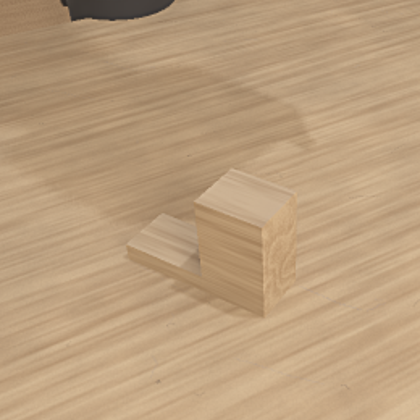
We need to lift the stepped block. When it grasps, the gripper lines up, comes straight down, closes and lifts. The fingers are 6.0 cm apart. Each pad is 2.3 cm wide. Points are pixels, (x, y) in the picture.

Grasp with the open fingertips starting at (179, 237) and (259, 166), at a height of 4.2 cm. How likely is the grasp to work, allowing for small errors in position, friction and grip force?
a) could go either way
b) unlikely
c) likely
c
